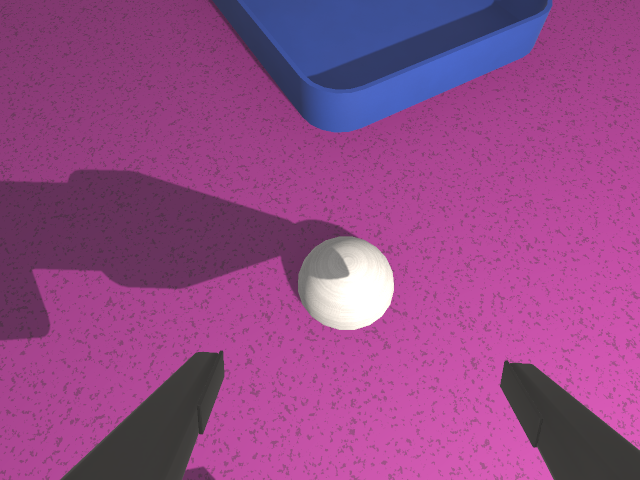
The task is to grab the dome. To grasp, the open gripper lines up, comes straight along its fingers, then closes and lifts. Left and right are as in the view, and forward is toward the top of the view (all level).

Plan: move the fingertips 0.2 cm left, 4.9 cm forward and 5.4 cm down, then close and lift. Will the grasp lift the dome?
No

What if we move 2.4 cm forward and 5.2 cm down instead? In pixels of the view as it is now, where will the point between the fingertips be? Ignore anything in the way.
(349, 343)

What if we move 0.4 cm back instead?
(362, 381)

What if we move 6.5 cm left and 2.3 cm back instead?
(110, 461)

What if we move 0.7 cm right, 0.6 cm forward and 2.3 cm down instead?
(376, 367)

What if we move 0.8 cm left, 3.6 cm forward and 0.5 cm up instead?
(333, 247)

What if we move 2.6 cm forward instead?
(358, 283)

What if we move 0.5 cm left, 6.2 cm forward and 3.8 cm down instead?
(336, 244)
